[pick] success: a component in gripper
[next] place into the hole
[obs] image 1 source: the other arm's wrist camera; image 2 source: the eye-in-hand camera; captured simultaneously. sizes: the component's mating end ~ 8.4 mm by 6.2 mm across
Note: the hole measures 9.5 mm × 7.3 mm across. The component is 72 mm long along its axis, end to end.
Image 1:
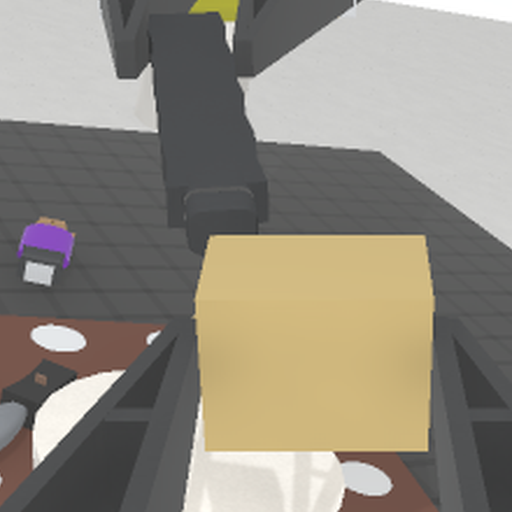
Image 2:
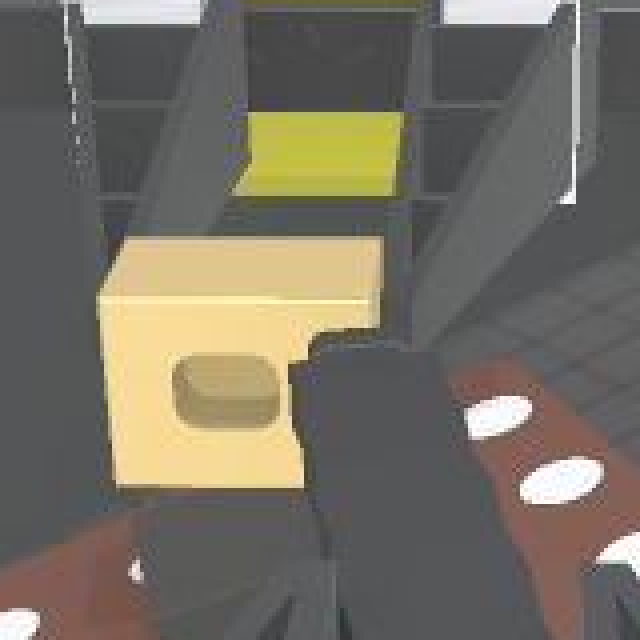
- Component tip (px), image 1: [223, 232]
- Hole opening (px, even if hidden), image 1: [327, 303]
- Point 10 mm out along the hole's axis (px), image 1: [328, 266]
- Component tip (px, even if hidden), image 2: [357, 361]
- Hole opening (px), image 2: [226, 392]
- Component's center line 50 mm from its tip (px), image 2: [433, 610]
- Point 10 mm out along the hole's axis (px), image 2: [211, 439]
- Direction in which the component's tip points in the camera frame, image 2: [-0.15, -0.42, 0.90]
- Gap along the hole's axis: 0.0068 m
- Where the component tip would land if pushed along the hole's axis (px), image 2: [362, 331]
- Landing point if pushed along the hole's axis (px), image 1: [217, 257]
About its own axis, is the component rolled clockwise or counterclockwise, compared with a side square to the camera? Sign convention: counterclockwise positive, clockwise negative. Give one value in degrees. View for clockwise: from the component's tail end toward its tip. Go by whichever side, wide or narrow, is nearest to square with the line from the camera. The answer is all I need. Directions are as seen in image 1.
7
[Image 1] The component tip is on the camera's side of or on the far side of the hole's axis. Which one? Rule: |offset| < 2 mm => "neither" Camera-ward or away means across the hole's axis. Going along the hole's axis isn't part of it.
Camera's side
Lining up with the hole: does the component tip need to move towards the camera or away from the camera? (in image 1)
Away
